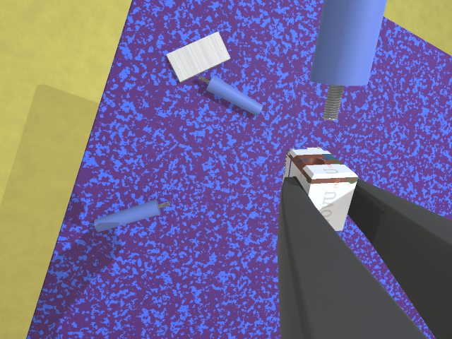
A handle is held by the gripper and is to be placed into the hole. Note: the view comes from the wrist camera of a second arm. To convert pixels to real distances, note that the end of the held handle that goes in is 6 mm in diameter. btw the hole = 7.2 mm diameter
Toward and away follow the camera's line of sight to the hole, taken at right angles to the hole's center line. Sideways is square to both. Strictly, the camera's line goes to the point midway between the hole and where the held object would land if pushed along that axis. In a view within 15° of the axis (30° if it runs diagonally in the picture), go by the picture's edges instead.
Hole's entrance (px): [316, 161]
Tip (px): [329, 118]
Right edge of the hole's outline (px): [324, 162]
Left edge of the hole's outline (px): [307, 159]
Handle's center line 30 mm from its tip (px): [347, 35]
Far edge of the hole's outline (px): [316, 158]
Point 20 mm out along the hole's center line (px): [324, 117]
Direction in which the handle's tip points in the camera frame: [-0.01, 0.89, 0.46]
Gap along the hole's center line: 19.8 mm
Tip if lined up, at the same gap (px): [324, 118]

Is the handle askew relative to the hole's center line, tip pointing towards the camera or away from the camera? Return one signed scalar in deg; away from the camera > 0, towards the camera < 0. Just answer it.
0
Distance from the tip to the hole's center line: 1.9 mm
